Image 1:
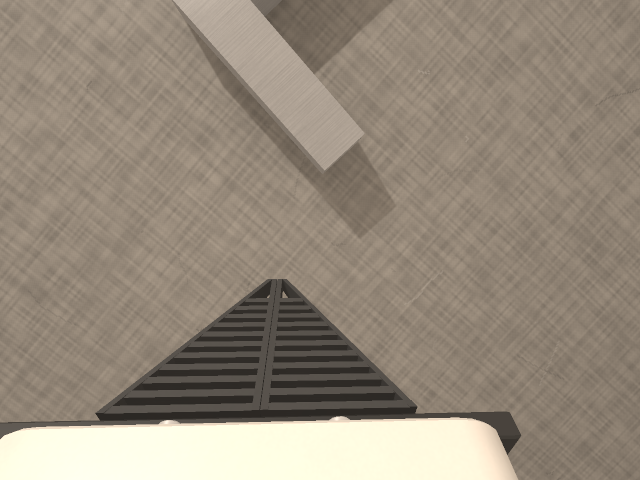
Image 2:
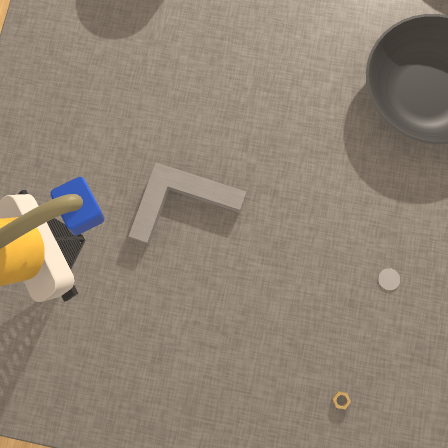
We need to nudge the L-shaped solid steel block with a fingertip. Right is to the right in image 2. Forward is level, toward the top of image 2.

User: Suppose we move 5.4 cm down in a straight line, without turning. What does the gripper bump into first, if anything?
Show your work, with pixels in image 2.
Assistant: Path of the gripper's tip: [82, 239] to [94, 245]
Height above the table: 3.2 cm to -2.2 cm
After 3.1 cm, a finger hits the table at [87, 244].
Answer: The table
